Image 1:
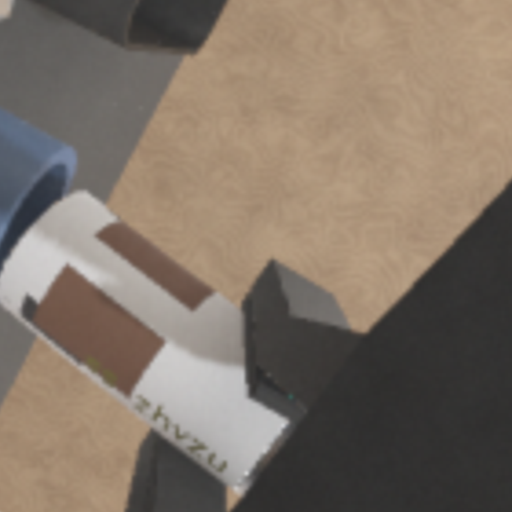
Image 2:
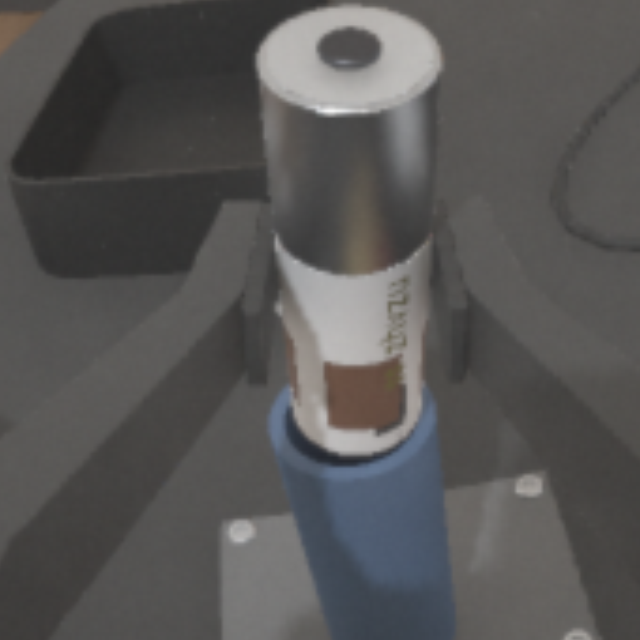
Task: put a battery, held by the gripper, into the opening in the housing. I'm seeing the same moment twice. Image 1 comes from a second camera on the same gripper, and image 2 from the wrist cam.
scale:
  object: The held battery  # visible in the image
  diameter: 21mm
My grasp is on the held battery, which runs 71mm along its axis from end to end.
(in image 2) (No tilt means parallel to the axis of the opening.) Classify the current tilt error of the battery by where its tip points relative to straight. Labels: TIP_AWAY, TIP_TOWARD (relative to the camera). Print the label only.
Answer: TIP_AWAY

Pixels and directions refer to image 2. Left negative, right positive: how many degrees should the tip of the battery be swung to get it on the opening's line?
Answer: 5°

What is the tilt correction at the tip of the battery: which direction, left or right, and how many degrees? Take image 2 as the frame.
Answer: Right, 5°
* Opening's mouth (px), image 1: (28, 229)
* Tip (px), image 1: (43, 247)
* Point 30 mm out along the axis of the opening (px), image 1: (205, 327)
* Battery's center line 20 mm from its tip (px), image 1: (147, 330)
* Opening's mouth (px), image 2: (351, 415)
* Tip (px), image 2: (356, 401)
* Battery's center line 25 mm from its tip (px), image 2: (354, 307)
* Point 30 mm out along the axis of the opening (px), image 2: (326, 281)
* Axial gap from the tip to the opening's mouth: 3 mm
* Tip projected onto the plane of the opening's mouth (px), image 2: (359, 414)
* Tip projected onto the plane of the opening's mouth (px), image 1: (24, 236)
